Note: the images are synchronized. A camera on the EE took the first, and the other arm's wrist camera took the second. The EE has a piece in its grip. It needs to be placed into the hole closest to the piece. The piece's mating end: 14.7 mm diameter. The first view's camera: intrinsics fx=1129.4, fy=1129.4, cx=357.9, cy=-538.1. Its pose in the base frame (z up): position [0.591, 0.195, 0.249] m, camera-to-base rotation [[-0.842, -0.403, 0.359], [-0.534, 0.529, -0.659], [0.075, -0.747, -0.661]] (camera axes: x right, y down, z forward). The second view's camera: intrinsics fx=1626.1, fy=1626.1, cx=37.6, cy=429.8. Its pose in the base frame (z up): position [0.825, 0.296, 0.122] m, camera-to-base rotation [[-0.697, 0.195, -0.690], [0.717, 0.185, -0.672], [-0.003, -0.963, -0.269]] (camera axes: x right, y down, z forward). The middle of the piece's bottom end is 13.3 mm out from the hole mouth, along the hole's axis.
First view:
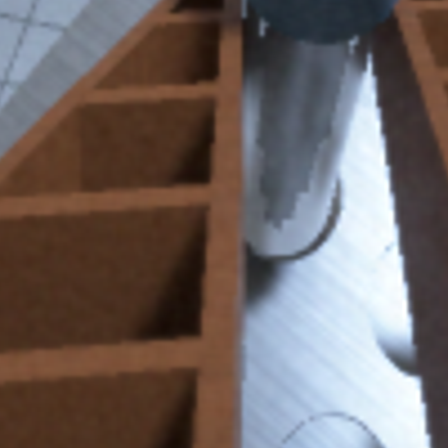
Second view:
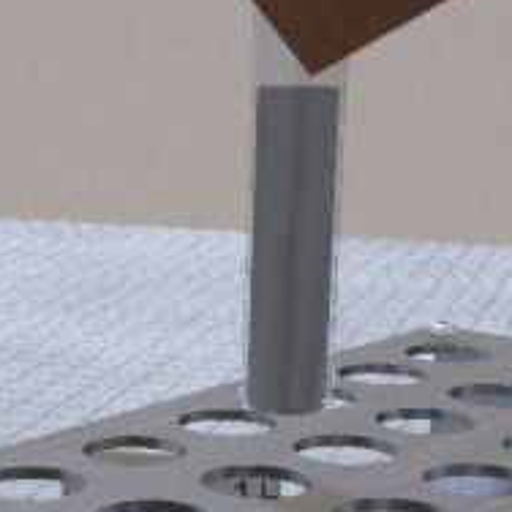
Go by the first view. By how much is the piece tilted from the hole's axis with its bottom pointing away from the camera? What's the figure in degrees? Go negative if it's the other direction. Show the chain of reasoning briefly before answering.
If it were straight, the piece would be seen about 15° from end-on
It's seen about 16° from end-on
Its rear end leans 16 - 15 = 1° away from the camera, so its bottom points toward the camera
Final answer: -1

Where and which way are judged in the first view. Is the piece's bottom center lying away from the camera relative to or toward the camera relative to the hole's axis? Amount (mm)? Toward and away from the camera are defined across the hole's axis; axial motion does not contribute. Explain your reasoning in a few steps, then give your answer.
The first view: bottom at (280, 199), hole at (285, 193)
The second view: bottom at (285, 405), hole at (255, 481)
Let g be the gap along the axis, d the offset away from the first view's camera, and s the offset to the right in the first view
s ≈ -0.7 mm
In the first view it looks -0.8 mm out along the axis: 0.27 g + 0.96 d + 0.01 s = -0.8
In the second view it looks 12.3 mm out along the axis: 0.96 g + 0.04 d + 0.29 s = 12.3
Solving: g = 13.2 mm, d = -4.5 mm
Final answer: Toward, 4.5 mm

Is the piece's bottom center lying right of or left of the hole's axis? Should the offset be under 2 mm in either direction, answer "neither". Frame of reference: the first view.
neither

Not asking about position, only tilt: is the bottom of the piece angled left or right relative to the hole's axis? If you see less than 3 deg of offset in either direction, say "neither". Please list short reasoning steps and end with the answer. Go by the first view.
Bottom at (280, 199)
50 mm back along its center line: (303, 66)
If it were straight, that would be at (293, 66)
The difference has a component of 10.2 px right
At about 8.4 px/mm, that's 10.2 / 8.4 = 1.2 mm
Its rear end leans asin(1.2 / 50) = 1° that way, so its bottom points left
Final answer: neither
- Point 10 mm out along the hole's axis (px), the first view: (287, 172)
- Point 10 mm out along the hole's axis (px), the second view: (257, 422)
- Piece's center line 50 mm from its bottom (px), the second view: (298, 88)
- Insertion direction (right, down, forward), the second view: [0.00, 0.96, 0.27]
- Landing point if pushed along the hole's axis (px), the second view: (282, 484)
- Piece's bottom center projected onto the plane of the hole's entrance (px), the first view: (277, 226)
